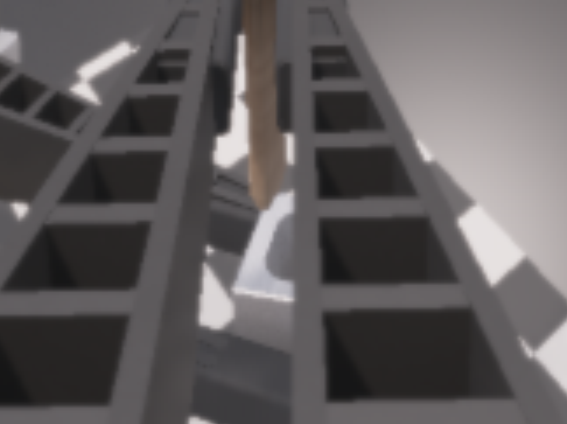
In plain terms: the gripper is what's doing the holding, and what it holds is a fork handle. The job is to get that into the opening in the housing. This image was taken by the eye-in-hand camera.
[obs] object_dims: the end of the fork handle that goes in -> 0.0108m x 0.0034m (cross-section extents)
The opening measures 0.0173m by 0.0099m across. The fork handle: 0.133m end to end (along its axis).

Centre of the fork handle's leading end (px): [269, 197]
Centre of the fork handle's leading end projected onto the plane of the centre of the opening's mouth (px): [273, 282]
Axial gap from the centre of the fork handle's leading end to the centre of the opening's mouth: 16.6 mm
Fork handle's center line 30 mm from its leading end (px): [263, 33]
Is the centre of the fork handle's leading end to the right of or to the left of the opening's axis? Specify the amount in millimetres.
Left, 4.5 mm
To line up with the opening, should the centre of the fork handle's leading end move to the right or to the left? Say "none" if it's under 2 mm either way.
Right
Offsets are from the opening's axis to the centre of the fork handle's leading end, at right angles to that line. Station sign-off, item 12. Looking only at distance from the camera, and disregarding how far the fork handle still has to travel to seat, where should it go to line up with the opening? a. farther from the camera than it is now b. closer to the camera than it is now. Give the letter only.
a
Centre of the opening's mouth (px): [297, 244]
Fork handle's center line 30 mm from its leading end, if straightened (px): [263, 33]
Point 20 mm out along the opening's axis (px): [294, 146]
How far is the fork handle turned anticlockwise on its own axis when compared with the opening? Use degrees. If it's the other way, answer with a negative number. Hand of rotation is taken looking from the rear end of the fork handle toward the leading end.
-6
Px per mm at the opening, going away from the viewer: 4.2
